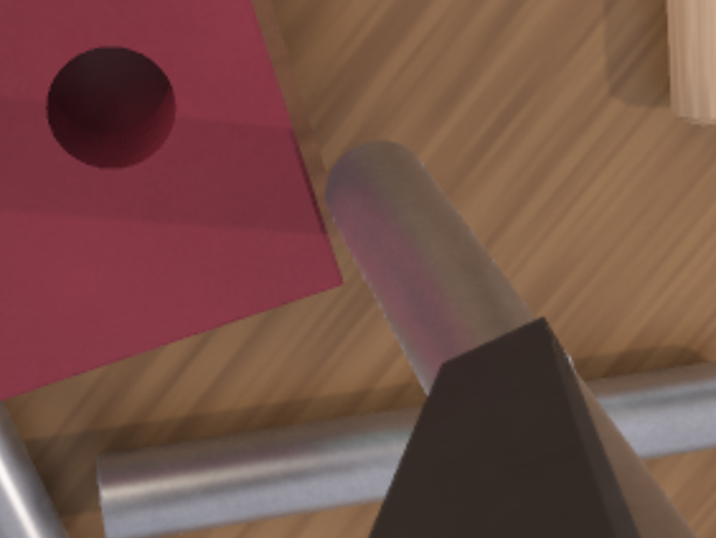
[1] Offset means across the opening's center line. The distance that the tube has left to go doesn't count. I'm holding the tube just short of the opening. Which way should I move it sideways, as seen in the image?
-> Left.
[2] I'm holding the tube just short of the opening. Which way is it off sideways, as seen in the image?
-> Right.
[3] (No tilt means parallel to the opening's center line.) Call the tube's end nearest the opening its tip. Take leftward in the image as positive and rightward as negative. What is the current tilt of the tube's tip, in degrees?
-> 2.6°
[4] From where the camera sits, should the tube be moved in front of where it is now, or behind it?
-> in front
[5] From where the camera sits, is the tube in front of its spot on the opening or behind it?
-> behind
